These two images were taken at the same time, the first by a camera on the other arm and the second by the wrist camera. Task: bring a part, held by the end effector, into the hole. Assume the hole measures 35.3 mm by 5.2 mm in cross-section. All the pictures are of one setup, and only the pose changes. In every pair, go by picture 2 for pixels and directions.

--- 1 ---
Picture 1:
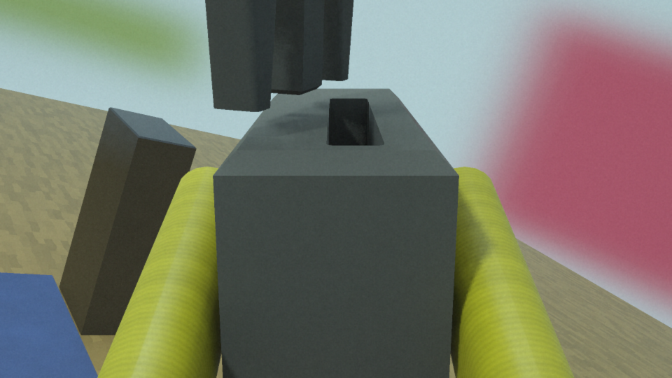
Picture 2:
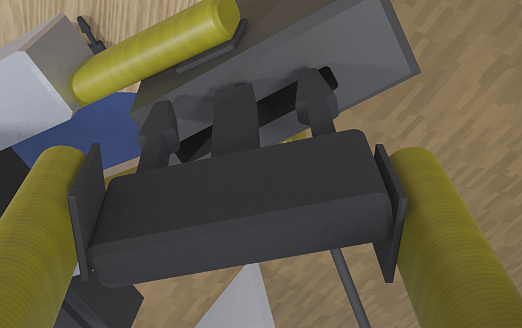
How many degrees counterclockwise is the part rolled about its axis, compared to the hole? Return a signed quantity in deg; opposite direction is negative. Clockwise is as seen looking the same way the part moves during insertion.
-16

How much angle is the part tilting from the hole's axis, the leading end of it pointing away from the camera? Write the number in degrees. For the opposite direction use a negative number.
-2

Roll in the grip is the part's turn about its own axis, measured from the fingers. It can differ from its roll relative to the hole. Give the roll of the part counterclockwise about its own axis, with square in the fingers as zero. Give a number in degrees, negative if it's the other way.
13
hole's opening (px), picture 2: [252, 117]
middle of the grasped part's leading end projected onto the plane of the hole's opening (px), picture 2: [236, 90]
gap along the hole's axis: 3 mm

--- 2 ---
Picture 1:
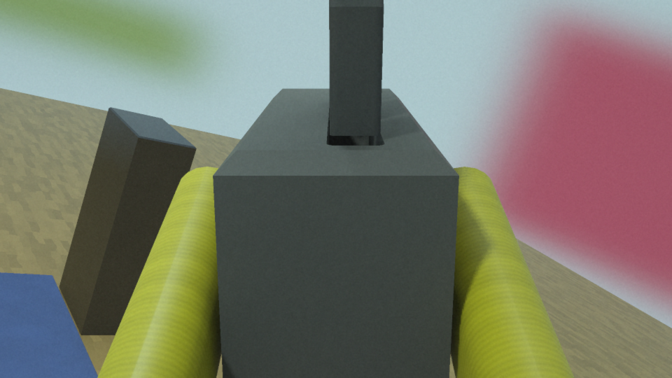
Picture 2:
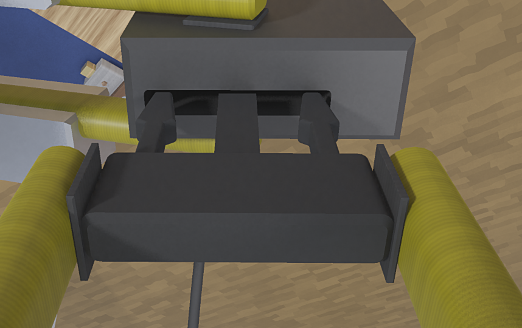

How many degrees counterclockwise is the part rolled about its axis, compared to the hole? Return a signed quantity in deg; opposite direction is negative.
0

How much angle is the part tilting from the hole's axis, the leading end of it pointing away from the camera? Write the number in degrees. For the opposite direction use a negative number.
0

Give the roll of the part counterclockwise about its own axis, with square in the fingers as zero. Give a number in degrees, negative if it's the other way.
0
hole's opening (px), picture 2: [237, 102]
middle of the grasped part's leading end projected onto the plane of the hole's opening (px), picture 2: [237, 102]
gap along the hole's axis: 1 mm

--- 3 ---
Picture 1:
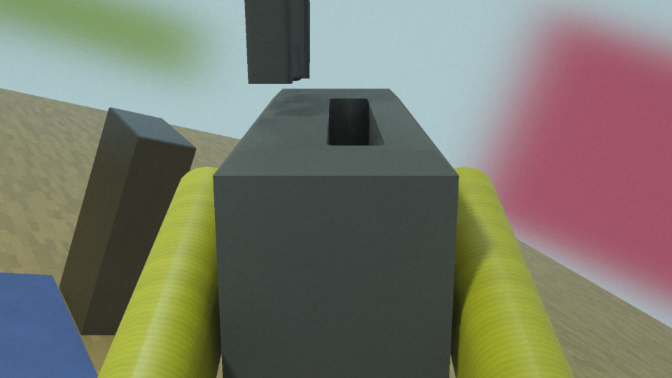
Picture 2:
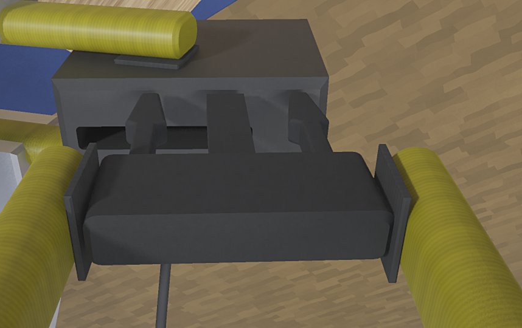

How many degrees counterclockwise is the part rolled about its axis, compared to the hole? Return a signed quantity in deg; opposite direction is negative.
-2

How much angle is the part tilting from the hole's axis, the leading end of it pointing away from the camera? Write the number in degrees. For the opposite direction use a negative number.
1

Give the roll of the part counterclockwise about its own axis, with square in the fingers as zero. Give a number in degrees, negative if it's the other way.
-1
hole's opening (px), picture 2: [164, 137]
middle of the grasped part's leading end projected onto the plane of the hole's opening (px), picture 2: [225, 98]
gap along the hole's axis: 3 mm
